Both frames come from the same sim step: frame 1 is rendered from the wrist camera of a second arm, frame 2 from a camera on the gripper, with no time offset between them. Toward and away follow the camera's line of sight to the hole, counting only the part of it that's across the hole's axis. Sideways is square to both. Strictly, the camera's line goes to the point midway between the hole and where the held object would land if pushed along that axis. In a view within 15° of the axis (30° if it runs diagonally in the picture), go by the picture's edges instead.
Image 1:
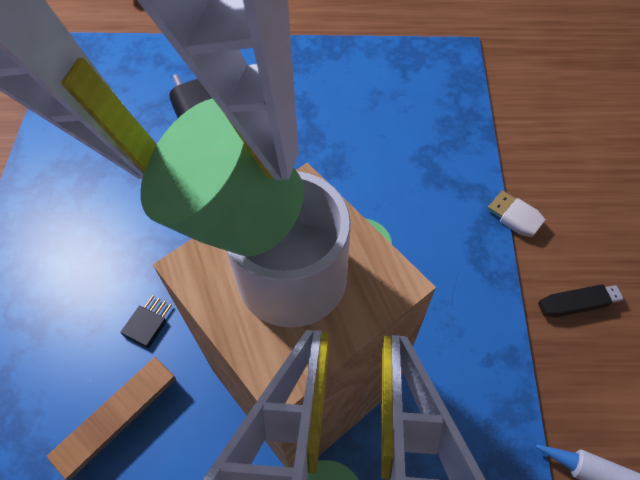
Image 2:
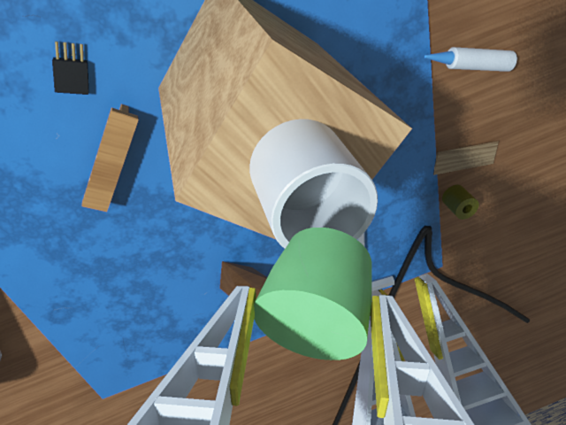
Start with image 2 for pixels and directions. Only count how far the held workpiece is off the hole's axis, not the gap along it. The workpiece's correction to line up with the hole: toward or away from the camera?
Toward
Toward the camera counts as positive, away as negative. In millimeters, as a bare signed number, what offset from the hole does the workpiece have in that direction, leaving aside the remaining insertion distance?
-3.7
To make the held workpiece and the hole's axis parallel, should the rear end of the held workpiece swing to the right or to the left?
Right
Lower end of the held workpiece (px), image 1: (262, 209)
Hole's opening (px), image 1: (285, 221)
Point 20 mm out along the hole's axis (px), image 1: (280, 174)
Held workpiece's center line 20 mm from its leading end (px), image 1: (200, 166)
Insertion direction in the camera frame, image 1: [0.01, 0.50, 0.86]
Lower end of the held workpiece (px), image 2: (329, 257)
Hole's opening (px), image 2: (326, 213)
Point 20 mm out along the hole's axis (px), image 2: (351, 256)
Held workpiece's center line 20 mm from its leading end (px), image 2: (311, 317)
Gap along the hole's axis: 12.8 mm
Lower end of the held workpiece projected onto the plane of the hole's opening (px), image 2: (315, 230)
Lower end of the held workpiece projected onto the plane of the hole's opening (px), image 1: (267, 237)
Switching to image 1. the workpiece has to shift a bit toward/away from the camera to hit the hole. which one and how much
away, 3.7 mm
